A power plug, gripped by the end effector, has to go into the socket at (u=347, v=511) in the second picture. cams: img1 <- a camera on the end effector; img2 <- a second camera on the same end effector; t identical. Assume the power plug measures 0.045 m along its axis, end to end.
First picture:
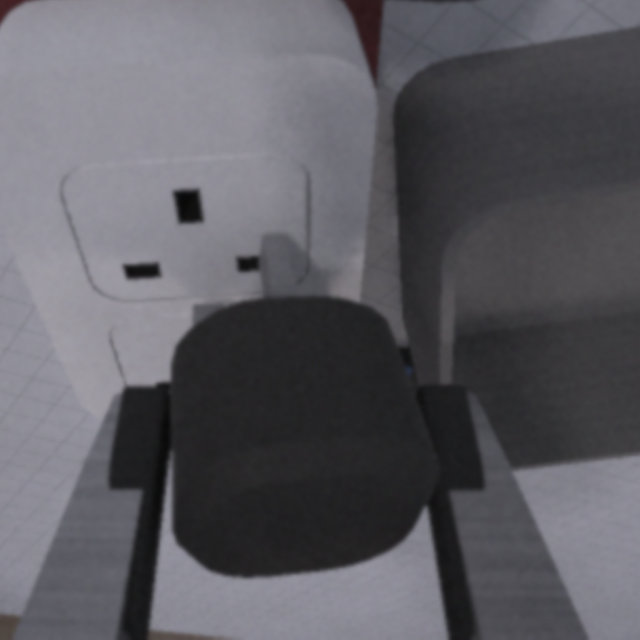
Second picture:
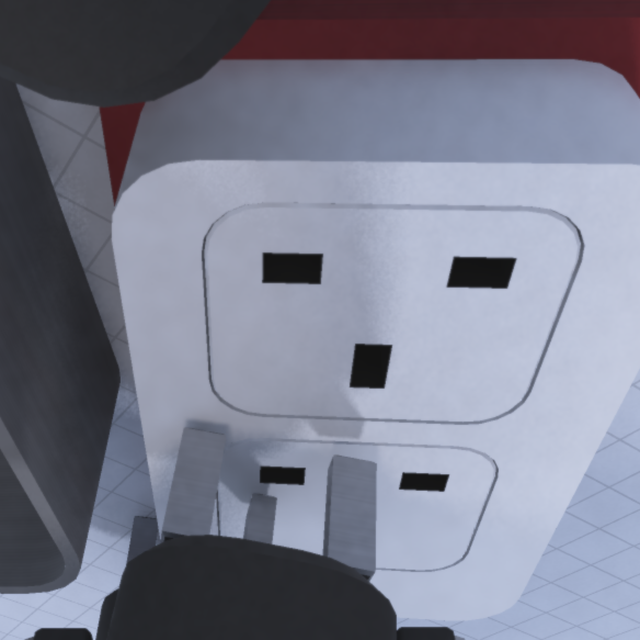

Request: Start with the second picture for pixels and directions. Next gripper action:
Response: Swing the power plug's tail end 4.7° to the right and 2.6° nearer to the camera, pivoting on its leading end. Turn it 7.9° anticlockwise, as seen from its tail end. Move the power plug 12.5 mm to the right and 11.3 mm further from the camera. Then push it straight in.

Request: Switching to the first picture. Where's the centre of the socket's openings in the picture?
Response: (193, 234)

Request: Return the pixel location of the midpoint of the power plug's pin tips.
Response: (266, 274)

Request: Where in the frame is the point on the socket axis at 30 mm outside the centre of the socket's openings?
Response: (186, 388)

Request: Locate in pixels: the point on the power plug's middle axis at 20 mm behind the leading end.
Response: (282, 366)

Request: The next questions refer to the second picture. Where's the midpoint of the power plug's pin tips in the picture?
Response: (268, 482)

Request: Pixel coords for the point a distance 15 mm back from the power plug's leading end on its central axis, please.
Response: (257, 573)

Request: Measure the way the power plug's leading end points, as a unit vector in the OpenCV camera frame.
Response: [0.16, -0.73, 0.67]

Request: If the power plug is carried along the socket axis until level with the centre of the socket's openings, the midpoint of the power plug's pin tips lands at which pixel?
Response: (268, 471)

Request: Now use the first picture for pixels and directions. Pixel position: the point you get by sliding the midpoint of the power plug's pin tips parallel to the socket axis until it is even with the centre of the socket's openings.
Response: (266, 266)

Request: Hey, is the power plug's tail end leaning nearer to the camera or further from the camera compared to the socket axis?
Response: Nearer

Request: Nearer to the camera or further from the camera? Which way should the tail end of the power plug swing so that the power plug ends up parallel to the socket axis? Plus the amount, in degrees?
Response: 3.2° further
